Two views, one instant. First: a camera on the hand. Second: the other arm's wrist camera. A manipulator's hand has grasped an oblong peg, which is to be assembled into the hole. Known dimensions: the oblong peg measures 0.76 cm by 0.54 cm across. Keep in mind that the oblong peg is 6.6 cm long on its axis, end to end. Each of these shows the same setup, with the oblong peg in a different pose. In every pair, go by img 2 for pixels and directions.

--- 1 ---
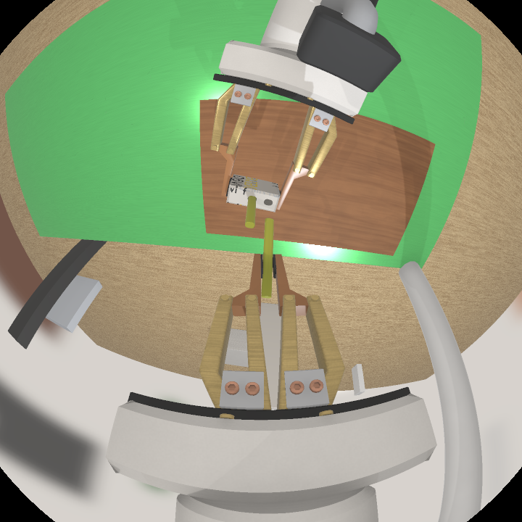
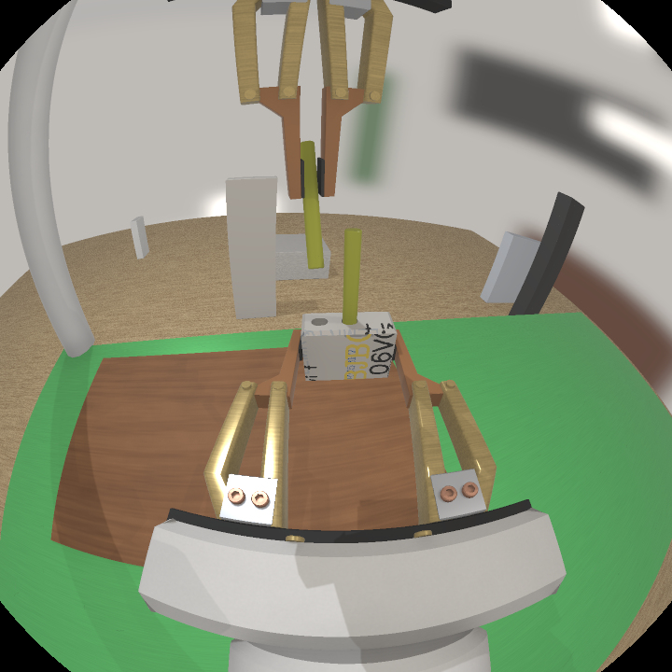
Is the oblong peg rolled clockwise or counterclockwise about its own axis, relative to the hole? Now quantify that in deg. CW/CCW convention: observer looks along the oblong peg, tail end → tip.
4° clockwise
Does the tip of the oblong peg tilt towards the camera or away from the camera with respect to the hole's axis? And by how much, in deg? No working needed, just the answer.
28° towards
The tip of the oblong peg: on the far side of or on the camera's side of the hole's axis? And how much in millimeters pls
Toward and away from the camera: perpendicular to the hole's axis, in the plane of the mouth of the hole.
2.4 mm to the far side
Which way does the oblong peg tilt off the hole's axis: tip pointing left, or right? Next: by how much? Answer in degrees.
3° right
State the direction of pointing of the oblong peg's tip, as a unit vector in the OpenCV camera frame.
[0.08, 0.97, 0.21]

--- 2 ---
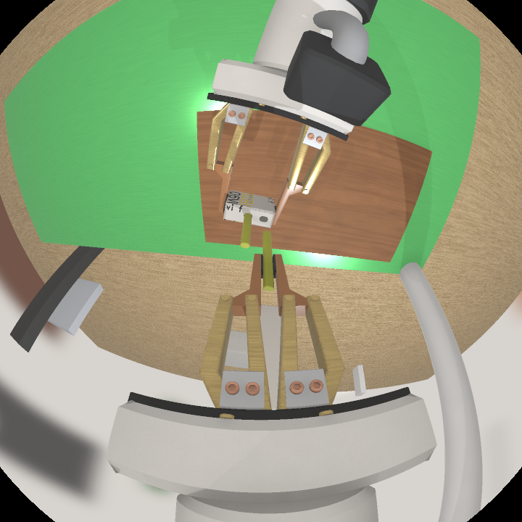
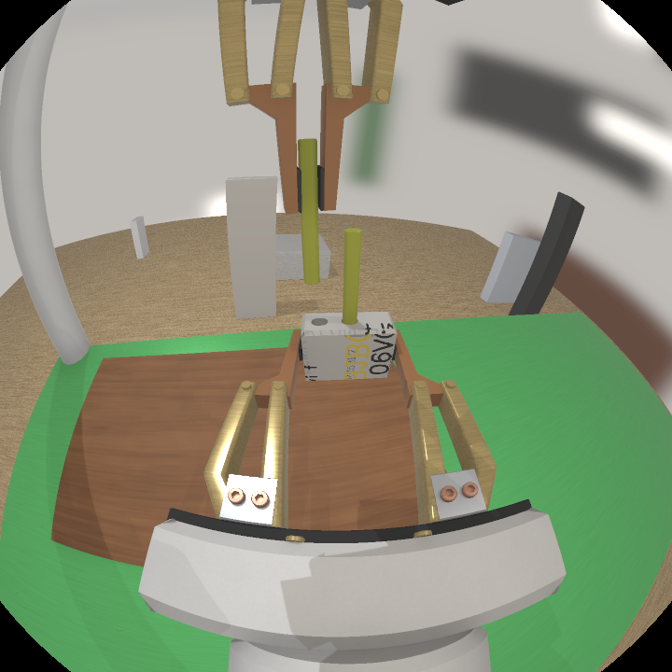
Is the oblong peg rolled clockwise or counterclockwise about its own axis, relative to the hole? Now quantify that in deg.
8° clockwise
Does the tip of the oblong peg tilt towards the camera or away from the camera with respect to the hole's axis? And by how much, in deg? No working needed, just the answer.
1° towards
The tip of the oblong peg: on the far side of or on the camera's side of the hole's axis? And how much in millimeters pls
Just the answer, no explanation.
1.5 mm to the far side
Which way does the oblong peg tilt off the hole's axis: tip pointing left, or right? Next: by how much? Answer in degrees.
0°
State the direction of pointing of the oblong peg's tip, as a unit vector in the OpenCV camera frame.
[0.00, 0.78, 0.63]
